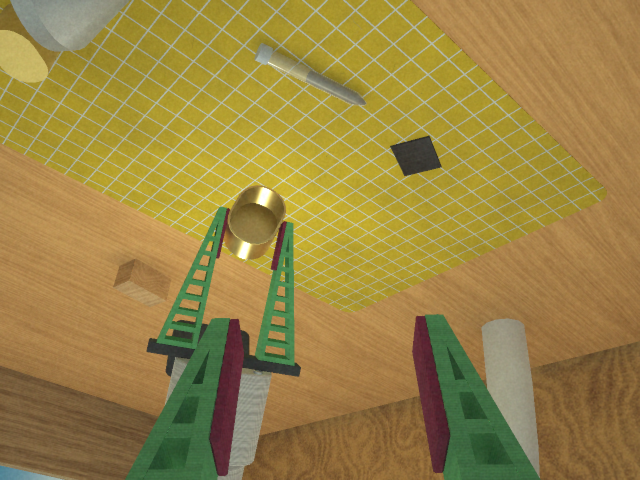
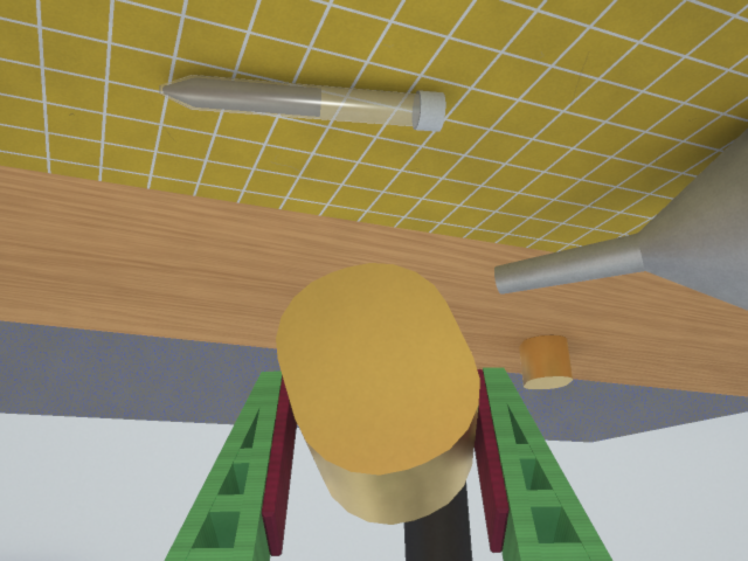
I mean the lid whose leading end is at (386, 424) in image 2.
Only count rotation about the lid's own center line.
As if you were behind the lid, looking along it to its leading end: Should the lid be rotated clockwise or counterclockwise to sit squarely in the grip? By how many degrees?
18.3° clockwise

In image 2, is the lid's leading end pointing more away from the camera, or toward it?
Away
